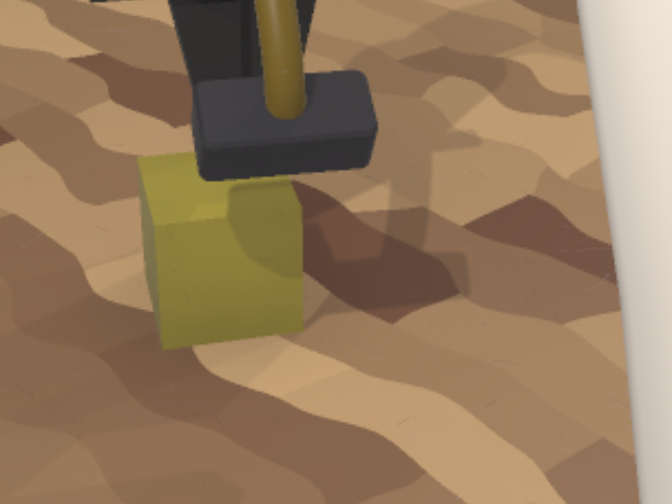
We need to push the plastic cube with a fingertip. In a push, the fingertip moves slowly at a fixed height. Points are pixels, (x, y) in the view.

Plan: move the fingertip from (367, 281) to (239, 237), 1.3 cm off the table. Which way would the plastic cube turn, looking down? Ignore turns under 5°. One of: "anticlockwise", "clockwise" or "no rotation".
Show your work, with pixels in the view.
In the view, it goes mostly left.
The center of mass is at (219, 243). Projected to the push's height, it's at (220, 274).
The push's line passes above the center of mass.
Pushing left, above the center of mass, turns it counterclockwise.
Answer: anticlockwise
